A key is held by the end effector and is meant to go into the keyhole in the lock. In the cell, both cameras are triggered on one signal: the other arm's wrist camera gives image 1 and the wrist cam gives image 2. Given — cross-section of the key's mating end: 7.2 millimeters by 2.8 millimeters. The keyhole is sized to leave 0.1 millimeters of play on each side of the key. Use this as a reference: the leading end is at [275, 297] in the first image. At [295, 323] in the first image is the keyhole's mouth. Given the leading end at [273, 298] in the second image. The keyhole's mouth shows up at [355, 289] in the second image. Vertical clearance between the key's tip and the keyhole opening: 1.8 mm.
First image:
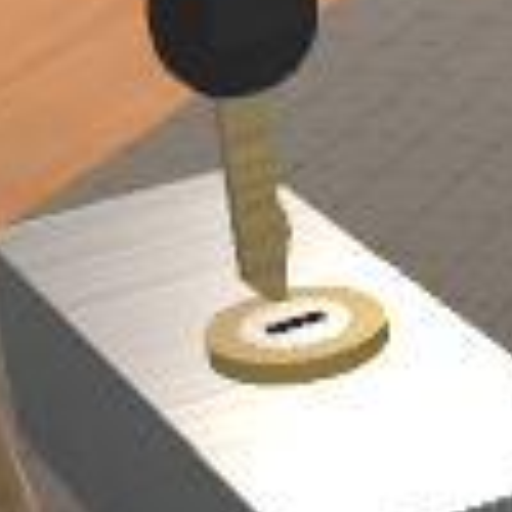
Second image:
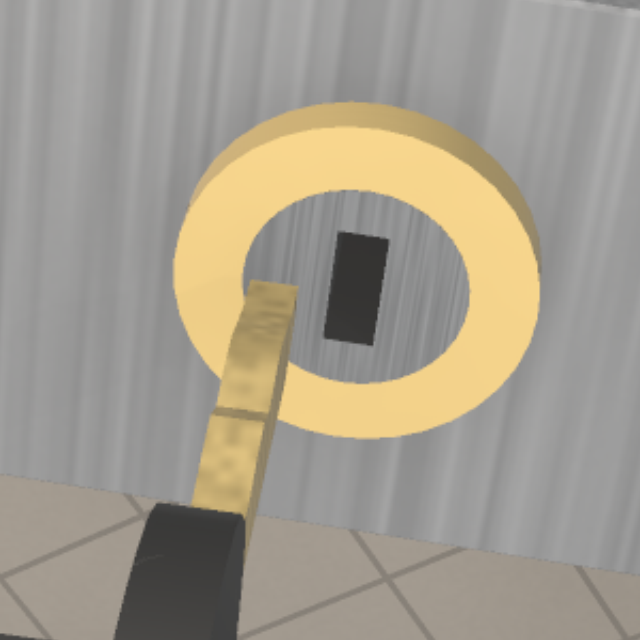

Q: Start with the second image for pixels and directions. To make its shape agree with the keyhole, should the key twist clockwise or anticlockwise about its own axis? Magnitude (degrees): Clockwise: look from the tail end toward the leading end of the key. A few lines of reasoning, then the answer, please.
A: Across its leading end, its midline runs from [249, 295] to [296, 302]
Matched to the keyhole, that would run from [249, 294] to [296, 302]
So it's rolled about 1° anticlockwise
So: 1° clockwise
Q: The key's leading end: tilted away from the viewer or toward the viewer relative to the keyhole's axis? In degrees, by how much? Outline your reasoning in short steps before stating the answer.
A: Leading end at [273, 298]
20 mm back along its center line: [219, 518]
If it were straight, that would be at [219, 518]
The difference has a component of 0.0 px away from the viewer
At about 15.93 px/mm, that's 0.0 / 15.93 = 0.0 mm
Its tail end leans asin(0.0 / 20) = 0° that way
So: 0°
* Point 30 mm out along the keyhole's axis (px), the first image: [260, 79]
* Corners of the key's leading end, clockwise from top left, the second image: [250, 279], [298, 286], [295, 317], [247, 311]
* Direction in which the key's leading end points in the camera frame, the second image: [0.08, -0.48, 0.87]
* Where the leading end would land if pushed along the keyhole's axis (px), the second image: [277, 281]
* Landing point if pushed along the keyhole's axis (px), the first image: [277, 311]
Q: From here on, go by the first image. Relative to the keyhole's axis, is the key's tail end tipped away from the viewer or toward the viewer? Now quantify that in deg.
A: 0°
